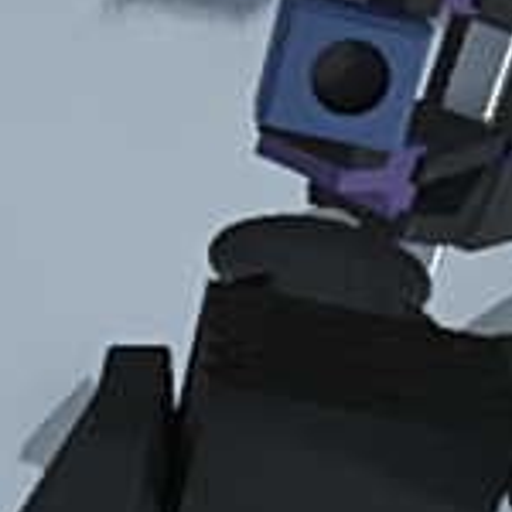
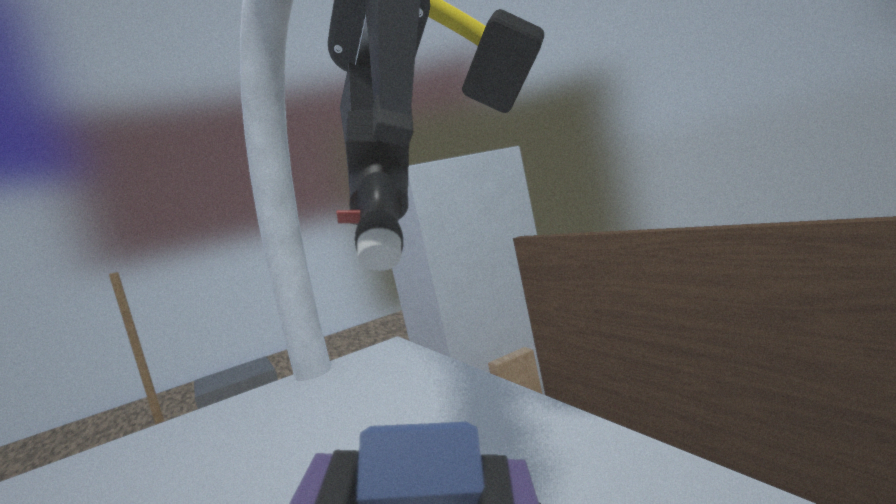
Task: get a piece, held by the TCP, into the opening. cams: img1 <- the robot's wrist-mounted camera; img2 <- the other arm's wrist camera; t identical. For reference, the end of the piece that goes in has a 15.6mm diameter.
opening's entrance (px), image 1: x=350, y=77
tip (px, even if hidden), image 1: x=319, y=251
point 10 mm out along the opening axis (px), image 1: x=355, y=92
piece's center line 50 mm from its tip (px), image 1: x=336, y=428
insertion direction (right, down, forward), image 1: [-0.07, -0.36, 0.93]
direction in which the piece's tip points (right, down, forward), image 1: [-0.04, -0.37, 0.93]
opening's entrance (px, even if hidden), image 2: x=418, y=439
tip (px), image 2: x=379, y=258
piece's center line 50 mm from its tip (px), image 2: x=379, y=165
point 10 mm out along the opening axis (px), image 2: x=417, y=401
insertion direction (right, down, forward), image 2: [0.07, 0.79, -0.61]
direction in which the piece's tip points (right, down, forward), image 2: [0.09, 0.78, -0.62]
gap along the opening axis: 0.065 m
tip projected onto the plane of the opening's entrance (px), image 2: x=375, y=450
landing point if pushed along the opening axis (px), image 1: x=296, y=121
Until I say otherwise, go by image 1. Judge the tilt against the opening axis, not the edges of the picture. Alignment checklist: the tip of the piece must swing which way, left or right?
left
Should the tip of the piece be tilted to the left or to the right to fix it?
The tip should be tilted to the left.
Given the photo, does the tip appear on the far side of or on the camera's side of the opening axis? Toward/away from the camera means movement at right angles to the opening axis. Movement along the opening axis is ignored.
far side
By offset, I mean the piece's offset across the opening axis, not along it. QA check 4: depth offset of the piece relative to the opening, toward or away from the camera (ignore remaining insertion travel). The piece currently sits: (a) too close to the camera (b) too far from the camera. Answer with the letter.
b
